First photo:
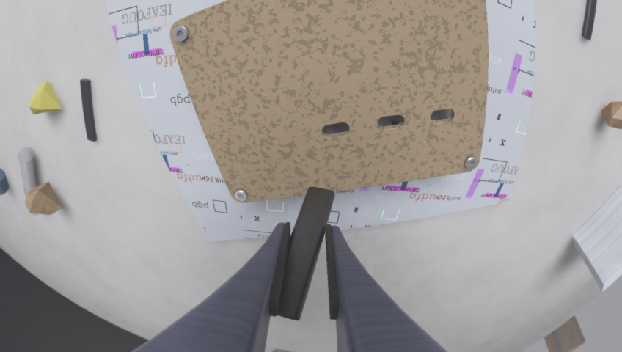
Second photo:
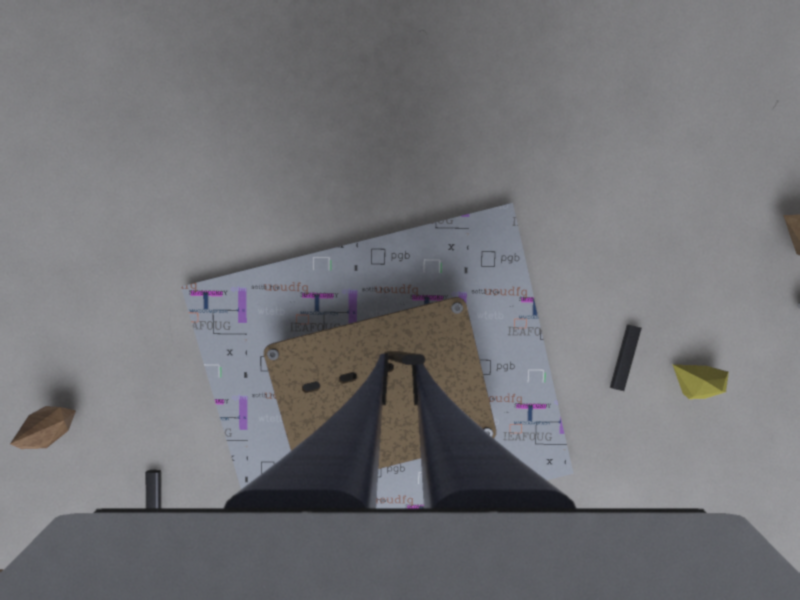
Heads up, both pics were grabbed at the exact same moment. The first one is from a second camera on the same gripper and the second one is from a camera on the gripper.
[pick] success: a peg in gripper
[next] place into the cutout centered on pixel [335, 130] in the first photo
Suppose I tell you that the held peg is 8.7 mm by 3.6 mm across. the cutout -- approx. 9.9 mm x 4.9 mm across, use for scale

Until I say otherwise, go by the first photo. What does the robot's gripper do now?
Tilt the peg's back end 12 deg to the right and 9 deg nearer to the camera, pivoting on its leading end. Twist it 14 deg anticlockwise, as seen from its back end. Shift the peg 5.2 mm to the right and 11.3 mm nearer to the camera. Then guide it straight in.
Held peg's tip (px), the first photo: (321, 192)
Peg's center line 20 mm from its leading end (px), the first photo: (304, 246)
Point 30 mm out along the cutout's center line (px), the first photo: (339, 178)
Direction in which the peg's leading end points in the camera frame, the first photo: [0.25, -0.68, 0.69]
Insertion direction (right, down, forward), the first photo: [0.05, -0.56, 0.82]
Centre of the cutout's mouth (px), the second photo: (384, 368)
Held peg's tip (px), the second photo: (392, 355)
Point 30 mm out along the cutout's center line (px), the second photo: (383, 386)
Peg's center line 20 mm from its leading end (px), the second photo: (401, 357)
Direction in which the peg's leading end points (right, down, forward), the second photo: [-0.22, 0.11, 0.97]
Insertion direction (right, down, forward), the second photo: [-0.02, -0.07, 1.00]
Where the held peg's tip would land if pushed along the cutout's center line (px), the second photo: (392, 346)
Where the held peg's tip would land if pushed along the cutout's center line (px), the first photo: (322, 158)
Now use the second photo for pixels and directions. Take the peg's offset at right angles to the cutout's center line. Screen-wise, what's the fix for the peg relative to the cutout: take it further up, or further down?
Take it further down on the screen.
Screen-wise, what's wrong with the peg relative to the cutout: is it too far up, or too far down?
It's too far up on the screen.
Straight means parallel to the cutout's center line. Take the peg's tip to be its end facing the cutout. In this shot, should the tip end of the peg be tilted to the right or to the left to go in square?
It should be tilted to the right.
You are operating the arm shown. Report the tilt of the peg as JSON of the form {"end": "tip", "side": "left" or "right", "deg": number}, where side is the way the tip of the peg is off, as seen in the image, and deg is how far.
{"end": "tip", "side": "left", "deg": 11}
